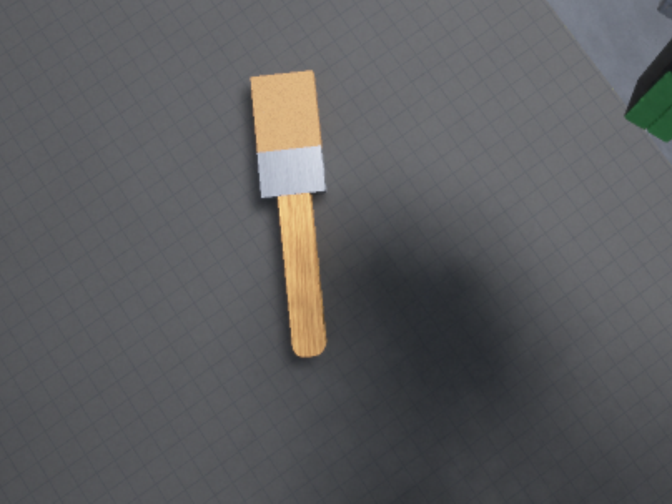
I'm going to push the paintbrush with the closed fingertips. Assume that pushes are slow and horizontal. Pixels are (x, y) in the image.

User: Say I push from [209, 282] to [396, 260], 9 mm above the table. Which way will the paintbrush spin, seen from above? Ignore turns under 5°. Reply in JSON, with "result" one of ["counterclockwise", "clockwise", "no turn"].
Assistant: {"result": "counterclockwise"}
